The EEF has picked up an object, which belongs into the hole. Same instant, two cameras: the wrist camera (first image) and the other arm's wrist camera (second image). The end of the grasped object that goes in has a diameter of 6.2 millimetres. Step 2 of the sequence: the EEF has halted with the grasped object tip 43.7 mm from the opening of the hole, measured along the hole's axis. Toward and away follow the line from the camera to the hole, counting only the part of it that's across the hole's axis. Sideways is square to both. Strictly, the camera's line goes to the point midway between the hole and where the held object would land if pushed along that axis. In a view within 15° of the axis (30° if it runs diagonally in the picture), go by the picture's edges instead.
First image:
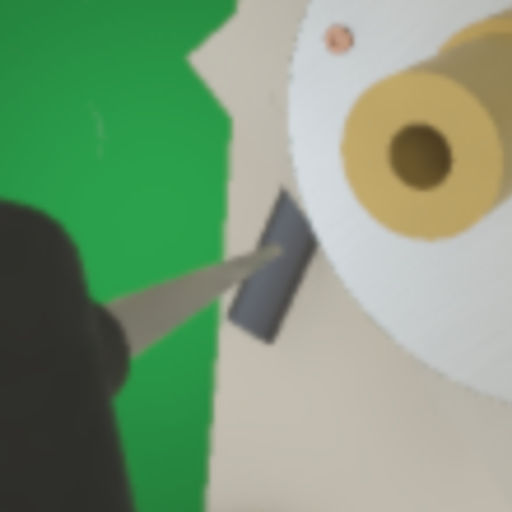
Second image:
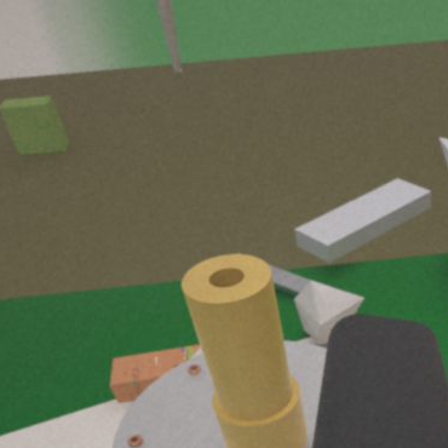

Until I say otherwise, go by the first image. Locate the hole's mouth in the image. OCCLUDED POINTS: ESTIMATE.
(420,156)

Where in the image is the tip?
(276,248)

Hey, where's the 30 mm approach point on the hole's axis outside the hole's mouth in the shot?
(332,209)

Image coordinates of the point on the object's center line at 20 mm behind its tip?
(185,295)

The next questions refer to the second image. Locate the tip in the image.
(178,71)

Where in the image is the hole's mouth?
(226,277)

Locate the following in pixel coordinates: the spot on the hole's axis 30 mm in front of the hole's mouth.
(194,149)

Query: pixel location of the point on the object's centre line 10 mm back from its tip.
(164,6)

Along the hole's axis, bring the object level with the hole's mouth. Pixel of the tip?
(228,274)

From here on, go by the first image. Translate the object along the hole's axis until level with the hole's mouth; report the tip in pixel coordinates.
(413,166)

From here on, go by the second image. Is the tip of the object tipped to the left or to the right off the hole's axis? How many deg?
left, 2°

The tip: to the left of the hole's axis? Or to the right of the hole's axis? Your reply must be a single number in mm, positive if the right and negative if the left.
1

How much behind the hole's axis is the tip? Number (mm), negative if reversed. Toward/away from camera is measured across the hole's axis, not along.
2

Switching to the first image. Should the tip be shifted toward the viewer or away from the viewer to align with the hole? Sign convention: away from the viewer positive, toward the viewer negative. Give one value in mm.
-2

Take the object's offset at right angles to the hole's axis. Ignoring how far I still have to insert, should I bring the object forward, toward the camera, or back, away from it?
I should bring it forward.
